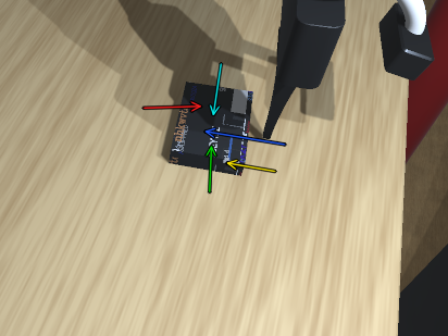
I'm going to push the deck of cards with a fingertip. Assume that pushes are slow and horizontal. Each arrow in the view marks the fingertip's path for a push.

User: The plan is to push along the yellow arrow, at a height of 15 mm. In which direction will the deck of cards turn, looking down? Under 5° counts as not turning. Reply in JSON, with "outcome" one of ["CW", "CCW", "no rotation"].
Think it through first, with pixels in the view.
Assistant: The push goes from (275, 171) to (227, 163).
In the view, it goes mostly left.
The center of mass is at (212, 126).
The push's line passes below the center of mass.
Pushing left, below the center of mass, turns it clockwise.
Answer: {"outcome": "CW"}
